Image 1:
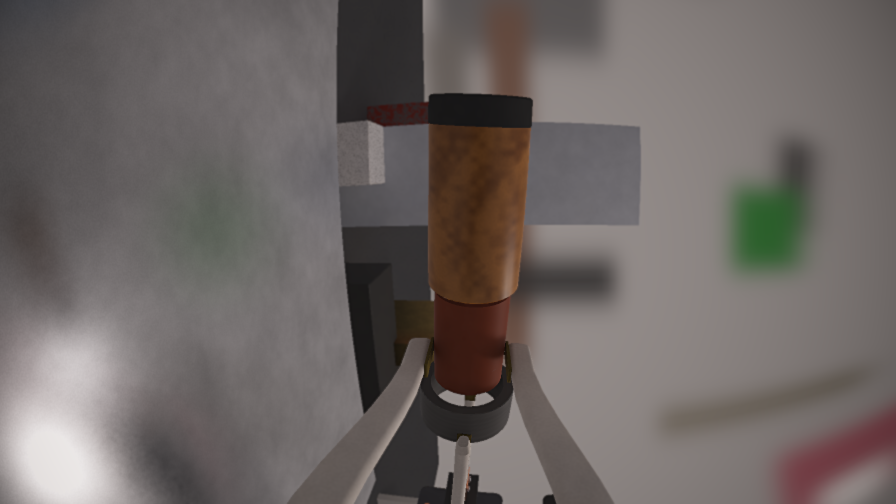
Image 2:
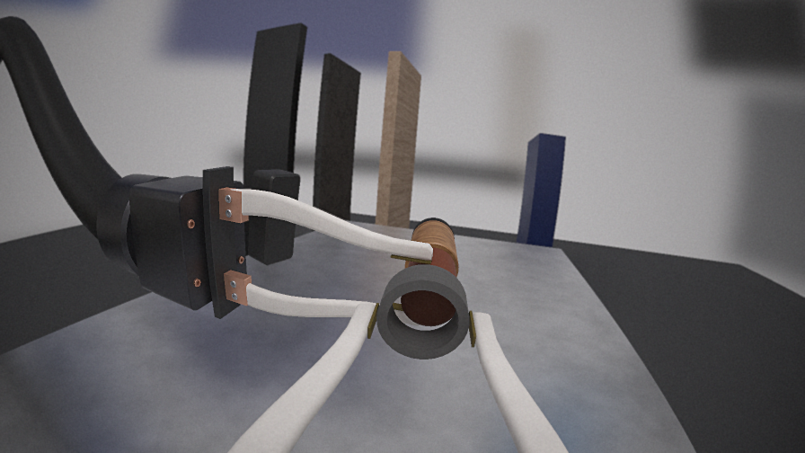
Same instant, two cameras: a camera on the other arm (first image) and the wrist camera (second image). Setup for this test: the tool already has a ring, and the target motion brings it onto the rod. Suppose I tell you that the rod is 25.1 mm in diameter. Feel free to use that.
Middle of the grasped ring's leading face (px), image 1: (467, 380)
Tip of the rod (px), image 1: (467, 376)
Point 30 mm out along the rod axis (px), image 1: (463, 427)
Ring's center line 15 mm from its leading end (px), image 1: (465, 408)
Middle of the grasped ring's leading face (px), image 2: (424, 303)
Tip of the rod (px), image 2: (429, 303)
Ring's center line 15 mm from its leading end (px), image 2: (422, 321)
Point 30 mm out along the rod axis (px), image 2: (427, 343)
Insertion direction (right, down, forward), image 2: [0.10, -0.25, 0.96]
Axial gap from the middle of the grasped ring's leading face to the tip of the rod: 0.3 mm
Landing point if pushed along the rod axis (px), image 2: (424, 302)
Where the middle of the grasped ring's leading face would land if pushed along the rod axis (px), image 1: (467, 380)
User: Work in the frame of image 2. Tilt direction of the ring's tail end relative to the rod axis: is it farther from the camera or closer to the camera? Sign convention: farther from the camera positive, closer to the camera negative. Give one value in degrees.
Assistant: 0
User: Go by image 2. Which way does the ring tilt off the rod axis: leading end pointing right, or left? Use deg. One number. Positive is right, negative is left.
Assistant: 0
